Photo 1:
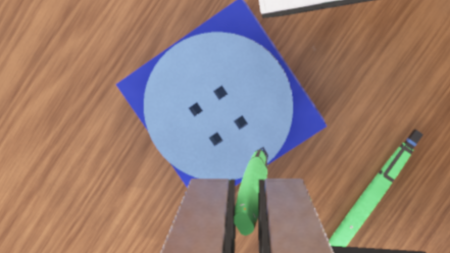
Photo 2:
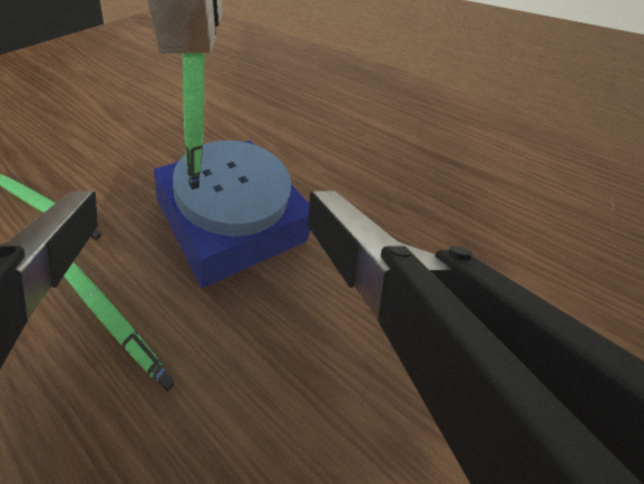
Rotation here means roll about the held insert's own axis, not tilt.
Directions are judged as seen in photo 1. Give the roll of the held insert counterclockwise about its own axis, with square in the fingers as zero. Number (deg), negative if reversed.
+30
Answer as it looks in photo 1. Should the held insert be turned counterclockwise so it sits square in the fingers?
No
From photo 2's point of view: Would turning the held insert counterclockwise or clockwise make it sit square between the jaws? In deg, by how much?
30 deg clockwise
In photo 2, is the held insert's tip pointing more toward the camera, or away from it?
Away
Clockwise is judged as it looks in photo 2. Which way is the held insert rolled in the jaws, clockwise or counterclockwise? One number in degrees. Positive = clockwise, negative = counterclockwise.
-30
